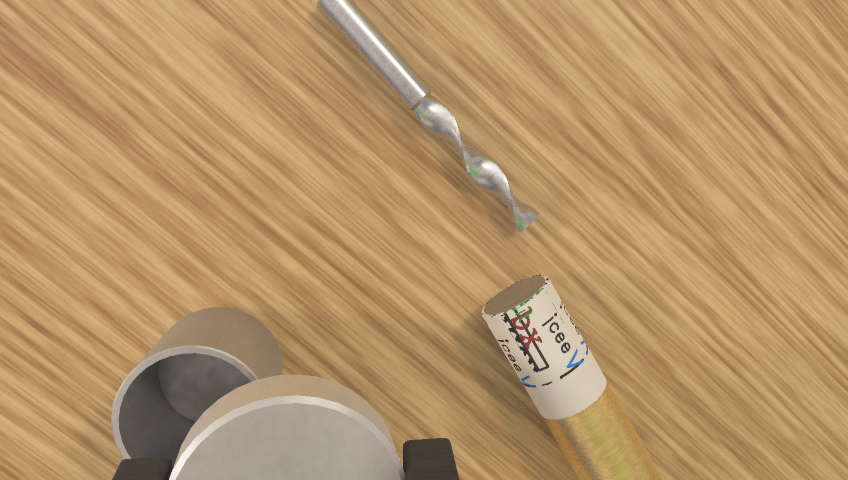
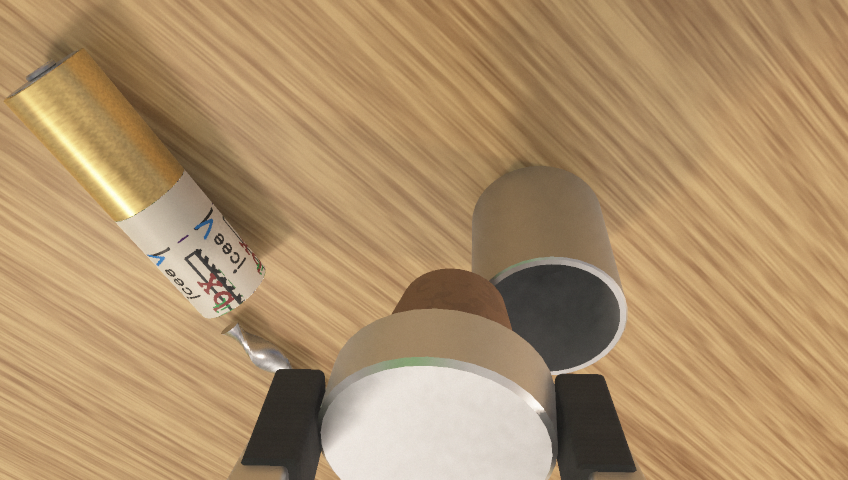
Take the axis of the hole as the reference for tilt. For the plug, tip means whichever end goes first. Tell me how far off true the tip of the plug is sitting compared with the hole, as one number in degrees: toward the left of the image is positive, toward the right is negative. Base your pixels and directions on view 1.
3°
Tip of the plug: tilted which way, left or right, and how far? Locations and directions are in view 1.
3° to the left
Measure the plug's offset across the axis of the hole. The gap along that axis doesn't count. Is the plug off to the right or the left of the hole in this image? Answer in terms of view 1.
The right
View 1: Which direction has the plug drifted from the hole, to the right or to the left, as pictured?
It has drifted to the right.
